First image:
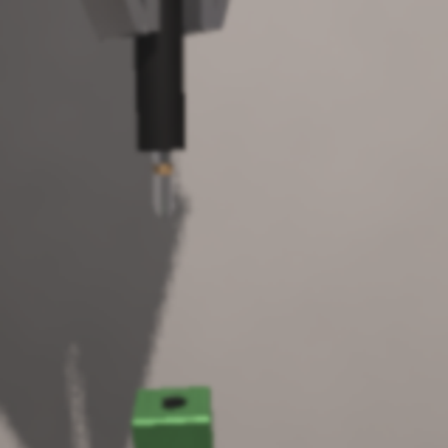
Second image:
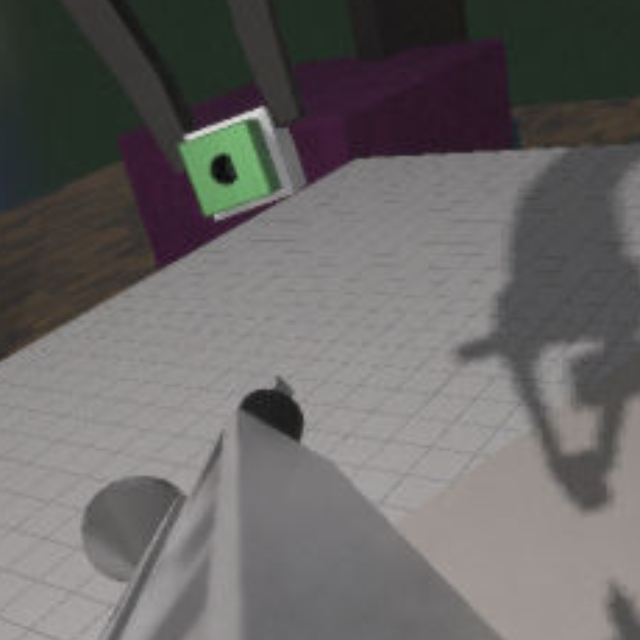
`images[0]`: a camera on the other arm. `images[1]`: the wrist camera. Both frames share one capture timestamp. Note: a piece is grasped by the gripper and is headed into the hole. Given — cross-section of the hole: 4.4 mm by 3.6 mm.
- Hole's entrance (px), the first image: (172, 402)
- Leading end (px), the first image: (163, 216)
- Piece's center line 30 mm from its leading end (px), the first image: (158, 43)
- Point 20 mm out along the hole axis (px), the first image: (161, 279)
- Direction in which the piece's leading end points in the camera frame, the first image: [0.03, 0.98, 0.22]
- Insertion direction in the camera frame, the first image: [0.08, 0.95, 0.32]
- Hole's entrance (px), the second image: (224, 169)
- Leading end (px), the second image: (282, 384)
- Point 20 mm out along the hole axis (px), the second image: (198, 178)
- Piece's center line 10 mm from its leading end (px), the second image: (273, 413)
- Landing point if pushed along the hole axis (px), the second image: (298, 348)
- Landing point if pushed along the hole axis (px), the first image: (172, 330)
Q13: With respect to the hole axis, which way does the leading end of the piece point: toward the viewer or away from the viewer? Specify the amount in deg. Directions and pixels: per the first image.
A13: Toward, 6 deg
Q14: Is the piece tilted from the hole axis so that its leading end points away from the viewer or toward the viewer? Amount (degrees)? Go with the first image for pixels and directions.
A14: Toward, 6 deg
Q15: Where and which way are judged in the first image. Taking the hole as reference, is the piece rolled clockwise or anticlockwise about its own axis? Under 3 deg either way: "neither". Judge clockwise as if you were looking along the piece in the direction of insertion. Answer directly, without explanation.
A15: Anticlockwise
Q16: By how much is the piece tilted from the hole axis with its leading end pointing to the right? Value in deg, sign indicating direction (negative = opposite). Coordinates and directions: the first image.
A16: -3
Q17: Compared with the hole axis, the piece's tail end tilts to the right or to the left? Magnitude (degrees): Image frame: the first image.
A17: Right, 3 deg
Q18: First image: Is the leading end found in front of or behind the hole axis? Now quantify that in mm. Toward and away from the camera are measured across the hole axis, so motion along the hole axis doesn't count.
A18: Behind, 31 mm
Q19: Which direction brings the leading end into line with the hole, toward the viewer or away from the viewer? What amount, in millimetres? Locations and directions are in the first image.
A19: Toward, 31 mm
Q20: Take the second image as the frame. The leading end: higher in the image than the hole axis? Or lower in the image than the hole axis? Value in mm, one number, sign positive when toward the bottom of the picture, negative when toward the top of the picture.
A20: 29
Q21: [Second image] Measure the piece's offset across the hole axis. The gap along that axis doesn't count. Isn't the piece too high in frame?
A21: No
